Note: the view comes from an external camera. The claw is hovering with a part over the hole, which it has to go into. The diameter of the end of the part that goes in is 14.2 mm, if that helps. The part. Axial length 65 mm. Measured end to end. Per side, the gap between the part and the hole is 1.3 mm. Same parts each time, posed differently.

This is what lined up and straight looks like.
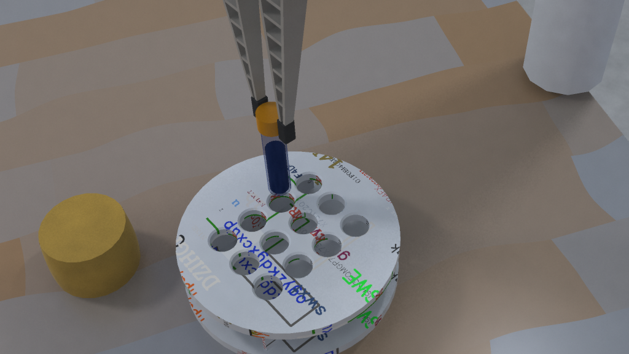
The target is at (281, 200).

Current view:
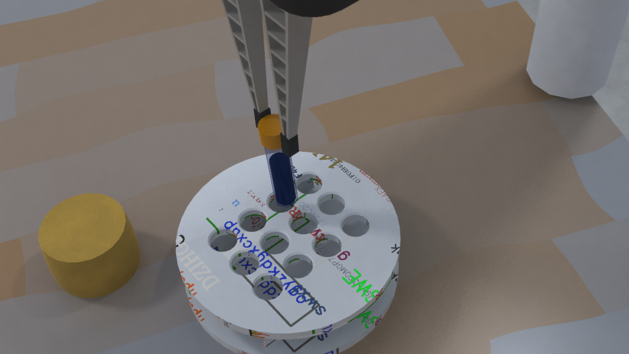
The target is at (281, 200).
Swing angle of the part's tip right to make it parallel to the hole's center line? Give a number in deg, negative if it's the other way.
-2
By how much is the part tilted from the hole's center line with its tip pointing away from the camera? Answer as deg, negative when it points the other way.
0
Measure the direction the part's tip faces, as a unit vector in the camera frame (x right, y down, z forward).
[0.09, 0.65, 0.75]
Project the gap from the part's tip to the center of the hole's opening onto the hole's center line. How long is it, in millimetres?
10.7 mm

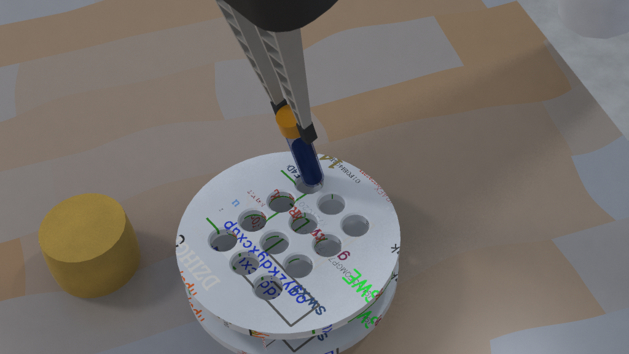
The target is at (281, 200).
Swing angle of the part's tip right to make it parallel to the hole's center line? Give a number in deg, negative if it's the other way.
-10
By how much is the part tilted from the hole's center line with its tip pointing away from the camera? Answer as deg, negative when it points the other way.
6
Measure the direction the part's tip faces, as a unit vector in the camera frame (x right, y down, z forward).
[0.21, 0.56, 0.81]
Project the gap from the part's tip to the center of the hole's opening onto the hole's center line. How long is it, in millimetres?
3.7 mm
